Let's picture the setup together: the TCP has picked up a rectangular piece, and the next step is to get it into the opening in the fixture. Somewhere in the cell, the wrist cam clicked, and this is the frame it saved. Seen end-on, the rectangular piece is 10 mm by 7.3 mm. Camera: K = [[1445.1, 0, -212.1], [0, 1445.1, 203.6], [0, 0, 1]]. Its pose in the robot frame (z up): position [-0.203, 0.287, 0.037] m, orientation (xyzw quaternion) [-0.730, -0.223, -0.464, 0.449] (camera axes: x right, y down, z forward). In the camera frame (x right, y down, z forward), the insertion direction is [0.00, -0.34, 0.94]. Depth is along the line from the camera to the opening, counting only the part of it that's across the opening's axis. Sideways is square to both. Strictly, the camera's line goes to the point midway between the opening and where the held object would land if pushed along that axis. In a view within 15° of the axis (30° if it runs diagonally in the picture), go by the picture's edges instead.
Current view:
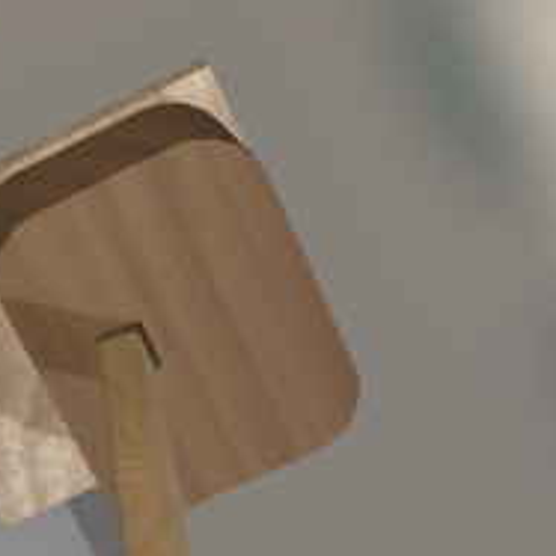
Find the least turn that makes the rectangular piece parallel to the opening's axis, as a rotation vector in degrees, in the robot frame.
[-8, 2, 0]
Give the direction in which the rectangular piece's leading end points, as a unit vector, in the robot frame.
[0.19, 0.97, 0.15]
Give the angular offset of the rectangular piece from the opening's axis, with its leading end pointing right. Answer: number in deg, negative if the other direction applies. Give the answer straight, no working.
9
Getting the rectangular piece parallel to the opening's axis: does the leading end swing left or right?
Left
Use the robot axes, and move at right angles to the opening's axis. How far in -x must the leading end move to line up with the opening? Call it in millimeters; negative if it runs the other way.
0.0
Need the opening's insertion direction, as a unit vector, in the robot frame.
[0.19, 0.98, 0.00]
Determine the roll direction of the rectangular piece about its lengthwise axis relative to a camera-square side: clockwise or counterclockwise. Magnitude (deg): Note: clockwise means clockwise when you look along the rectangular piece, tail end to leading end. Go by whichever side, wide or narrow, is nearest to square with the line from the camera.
Counterclockwise, 13°
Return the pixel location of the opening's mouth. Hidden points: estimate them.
[129, 352]
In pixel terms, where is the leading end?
[127, 361]
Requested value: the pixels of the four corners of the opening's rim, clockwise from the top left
[94, 337], [138, 316], [163, 367], [120, 387]
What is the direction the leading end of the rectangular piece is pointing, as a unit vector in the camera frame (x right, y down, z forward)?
[0.13, -0.41, 0.90]
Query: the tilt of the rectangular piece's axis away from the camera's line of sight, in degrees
31°
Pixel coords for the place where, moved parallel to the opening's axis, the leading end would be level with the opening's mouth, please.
[124, 354]
